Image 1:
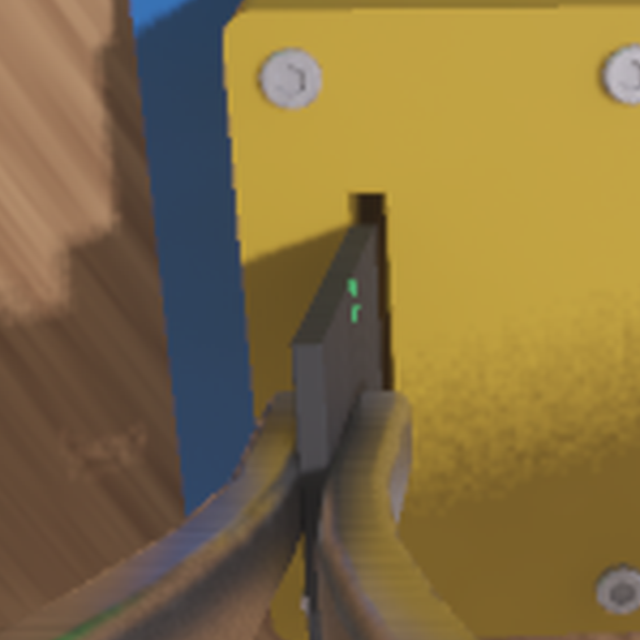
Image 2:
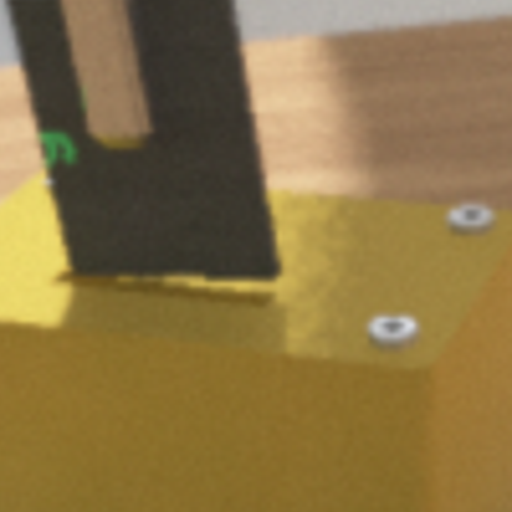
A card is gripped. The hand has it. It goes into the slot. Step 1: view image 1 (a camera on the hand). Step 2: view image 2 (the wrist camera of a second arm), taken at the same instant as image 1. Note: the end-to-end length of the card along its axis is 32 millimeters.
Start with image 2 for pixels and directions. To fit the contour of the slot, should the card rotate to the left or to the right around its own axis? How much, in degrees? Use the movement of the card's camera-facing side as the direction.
0 degrees
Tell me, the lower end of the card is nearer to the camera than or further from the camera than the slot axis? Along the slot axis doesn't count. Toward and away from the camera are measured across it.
nearer
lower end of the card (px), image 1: (368, 355)
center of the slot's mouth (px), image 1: (372, 328)
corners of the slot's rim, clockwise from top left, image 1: (347, 194), (384, 194), (395, 452), (361, 453)
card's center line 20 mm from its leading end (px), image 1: (338, 441)
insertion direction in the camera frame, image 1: [-0.07, -0.40, 0.91]
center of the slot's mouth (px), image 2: (161, 287)
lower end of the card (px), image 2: (174, 275)
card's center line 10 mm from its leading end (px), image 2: (157, 190)
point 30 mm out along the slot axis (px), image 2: (135, 16)
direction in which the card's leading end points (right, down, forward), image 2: [0.14, 0.86, 0.49]
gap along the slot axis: 1.8 mm
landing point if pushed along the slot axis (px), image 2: (176, 290)
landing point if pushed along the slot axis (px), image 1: (369, 347)
